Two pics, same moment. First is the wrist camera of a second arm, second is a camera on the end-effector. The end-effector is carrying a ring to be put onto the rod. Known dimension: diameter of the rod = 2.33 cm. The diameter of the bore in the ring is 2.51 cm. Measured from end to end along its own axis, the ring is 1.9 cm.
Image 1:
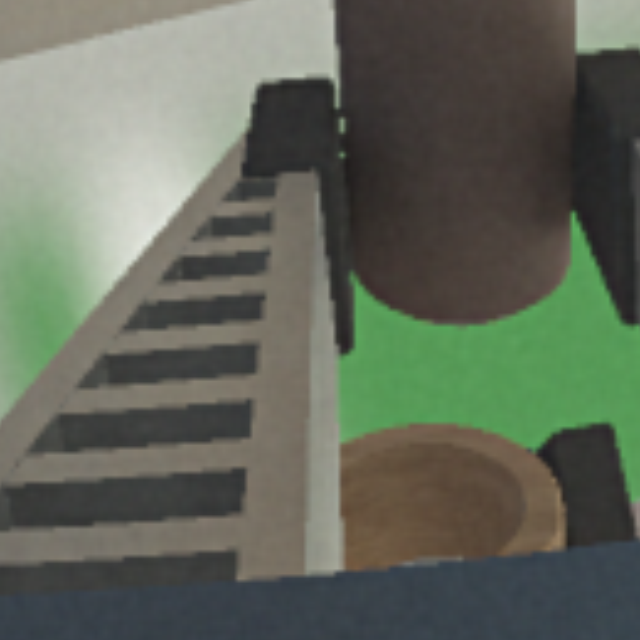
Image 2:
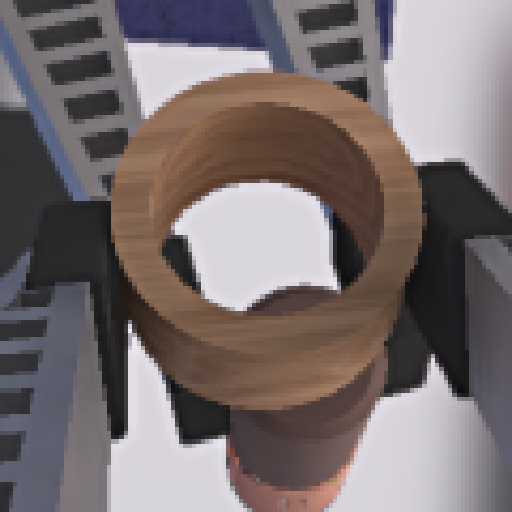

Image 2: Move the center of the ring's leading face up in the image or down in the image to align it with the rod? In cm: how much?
0.24 cm down

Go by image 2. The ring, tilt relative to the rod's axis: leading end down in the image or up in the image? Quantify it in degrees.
5° down
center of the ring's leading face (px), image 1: (418, 508)
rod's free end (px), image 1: (461, 269)
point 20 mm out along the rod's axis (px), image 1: (464, 409)
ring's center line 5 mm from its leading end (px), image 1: (422, 540)
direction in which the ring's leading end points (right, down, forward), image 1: [-0.07, -0.90, -0.44]
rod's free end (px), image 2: (307, 358)
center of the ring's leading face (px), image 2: (261, 275)
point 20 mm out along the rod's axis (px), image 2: (314, 320)
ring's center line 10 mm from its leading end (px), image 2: (264, 241)
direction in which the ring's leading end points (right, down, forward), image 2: [-0.04, 0.45, 0.89]
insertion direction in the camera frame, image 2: [-0.02, 0.37, 0.93]
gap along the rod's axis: 3.15 cm
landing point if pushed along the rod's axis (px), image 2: (258, 342)
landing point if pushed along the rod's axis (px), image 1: (407, 296)
